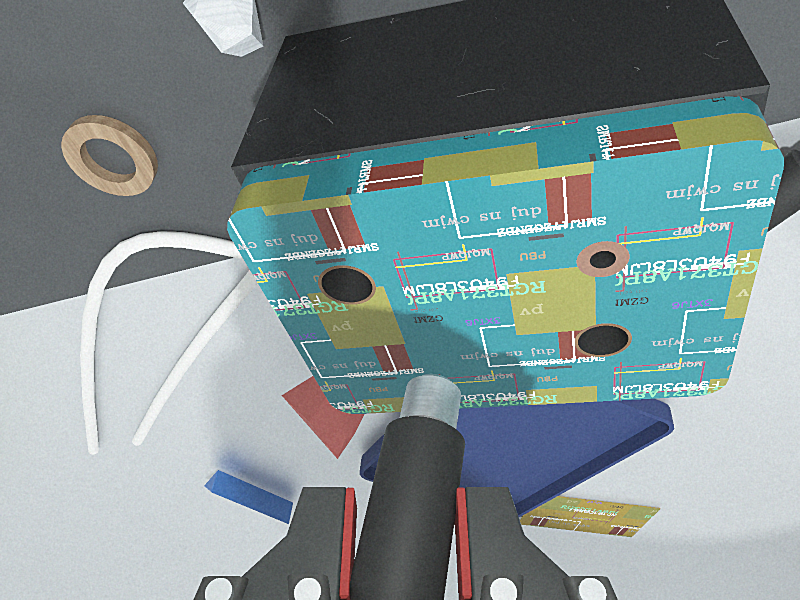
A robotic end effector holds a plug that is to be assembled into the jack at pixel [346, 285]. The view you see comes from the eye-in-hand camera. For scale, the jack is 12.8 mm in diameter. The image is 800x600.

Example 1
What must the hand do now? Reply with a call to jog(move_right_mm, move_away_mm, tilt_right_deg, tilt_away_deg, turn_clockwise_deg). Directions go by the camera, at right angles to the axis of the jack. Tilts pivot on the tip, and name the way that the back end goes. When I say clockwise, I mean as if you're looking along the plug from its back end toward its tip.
jog(-23.7, -2.5, 6, 1, 0)
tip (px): (434, 385)
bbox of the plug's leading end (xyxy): [416, 373, 453, 396]
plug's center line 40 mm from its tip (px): (402, 560)
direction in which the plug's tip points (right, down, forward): [0.18, -0.73, 0.66]
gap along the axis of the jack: 25 mm
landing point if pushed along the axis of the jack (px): (439, 303)
